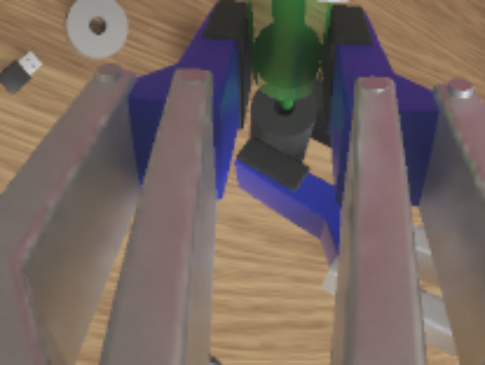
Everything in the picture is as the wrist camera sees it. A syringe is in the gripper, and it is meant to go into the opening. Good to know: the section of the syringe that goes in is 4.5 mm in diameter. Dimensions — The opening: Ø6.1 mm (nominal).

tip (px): (286, 103)
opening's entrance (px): (284, 106)
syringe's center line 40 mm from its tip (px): (288, 20)
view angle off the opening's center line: 29°
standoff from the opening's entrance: 2.4 mm
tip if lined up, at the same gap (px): (285, 102)
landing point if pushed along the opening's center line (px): (285, 107)
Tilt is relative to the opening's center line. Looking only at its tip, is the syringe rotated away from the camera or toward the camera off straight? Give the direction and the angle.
Away from the camera, 2°
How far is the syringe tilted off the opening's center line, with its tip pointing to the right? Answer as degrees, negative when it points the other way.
4
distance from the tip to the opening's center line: 0.5 mm
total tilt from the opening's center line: 4°
